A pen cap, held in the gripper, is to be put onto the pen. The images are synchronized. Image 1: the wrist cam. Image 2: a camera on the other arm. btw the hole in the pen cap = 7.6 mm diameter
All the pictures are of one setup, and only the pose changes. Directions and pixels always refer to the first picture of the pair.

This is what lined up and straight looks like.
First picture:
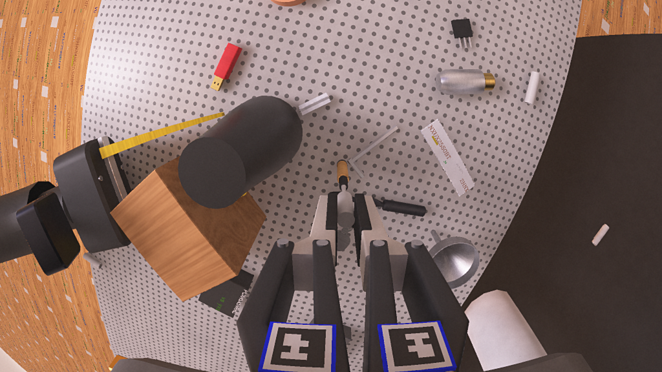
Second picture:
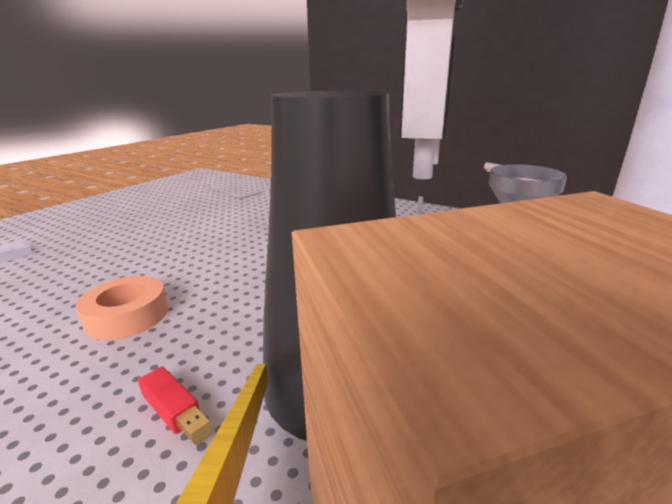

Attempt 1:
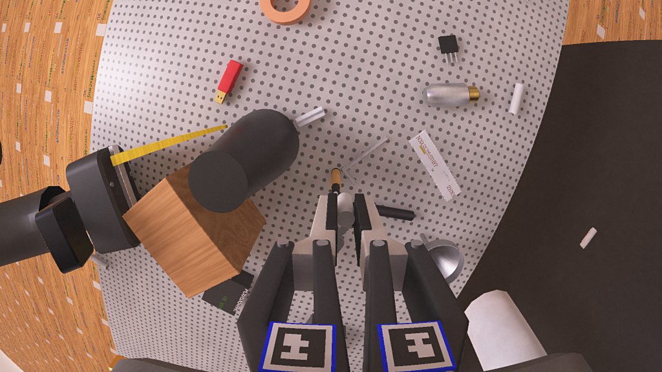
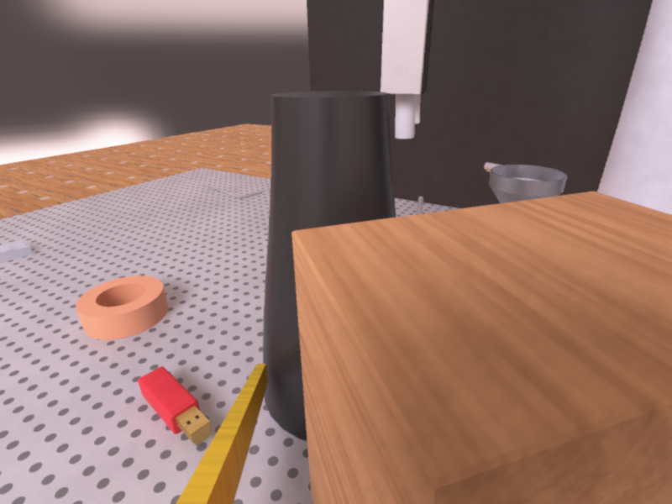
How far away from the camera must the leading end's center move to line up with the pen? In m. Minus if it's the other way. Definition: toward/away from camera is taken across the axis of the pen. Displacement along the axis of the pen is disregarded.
+0.010
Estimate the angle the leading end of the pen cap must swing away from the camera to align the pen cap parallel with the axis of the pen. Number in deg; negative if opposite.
-1.7
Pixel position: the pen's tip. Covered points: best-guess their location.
(335,198)

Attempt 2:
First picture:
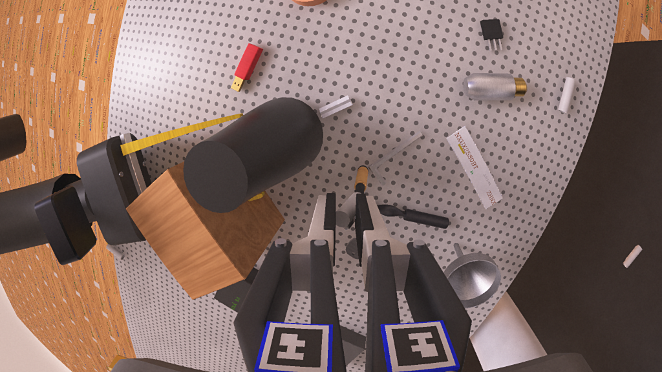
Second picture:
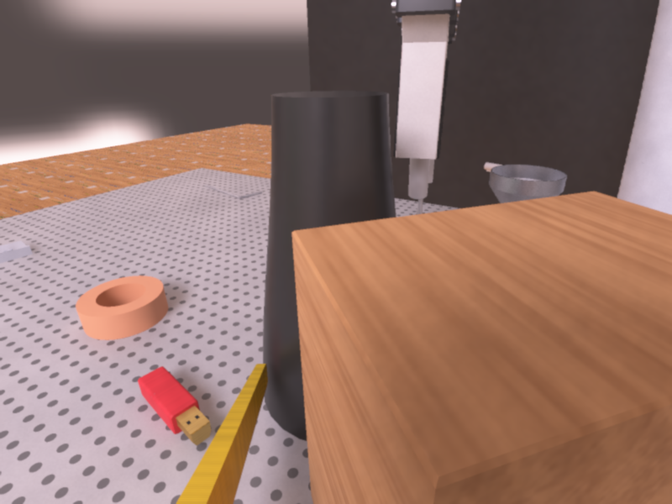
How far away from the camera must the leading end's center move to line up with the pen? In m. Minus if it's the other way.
+0.002
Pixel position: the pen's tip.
(357,200)

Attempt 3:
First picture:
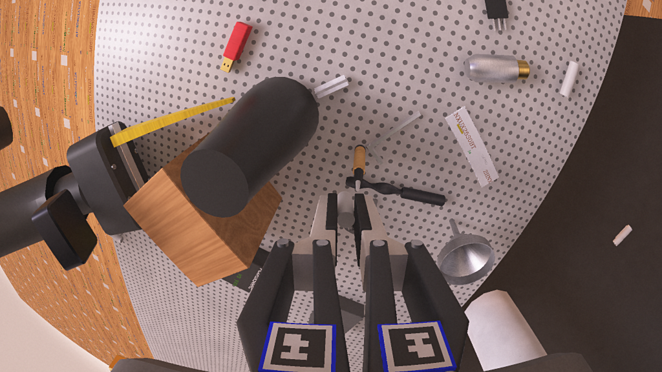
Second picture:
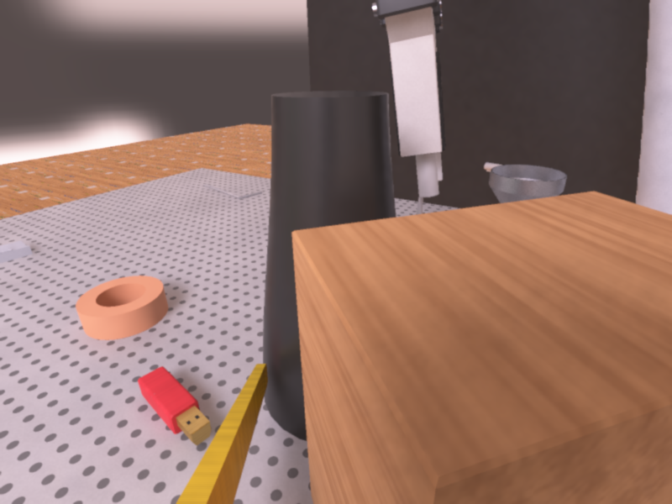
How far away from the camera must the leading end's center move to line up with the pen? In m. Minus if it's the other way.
-0.005
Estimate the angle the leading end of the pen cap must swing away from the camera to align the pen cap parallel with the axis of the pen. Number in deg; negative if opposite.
-9.7
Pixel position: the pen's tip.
(357,190)

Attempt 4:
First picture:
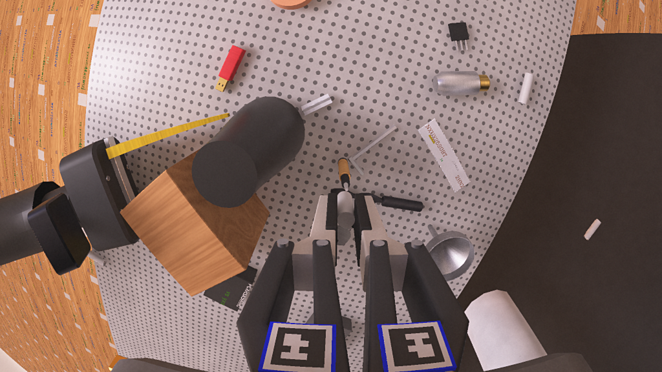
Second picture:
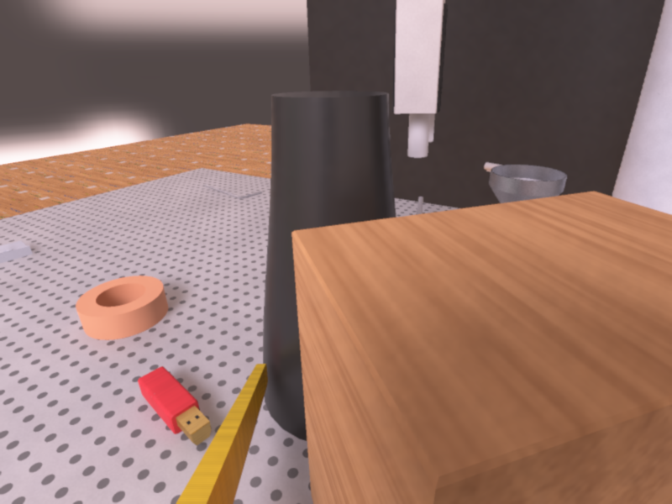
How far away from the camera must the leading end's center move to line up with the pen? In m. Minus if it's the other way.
+0.003
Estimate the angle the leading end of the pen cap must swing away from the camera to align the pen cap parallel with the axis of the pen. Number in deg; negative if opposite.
-1.3
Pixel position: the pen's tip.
(346,189)
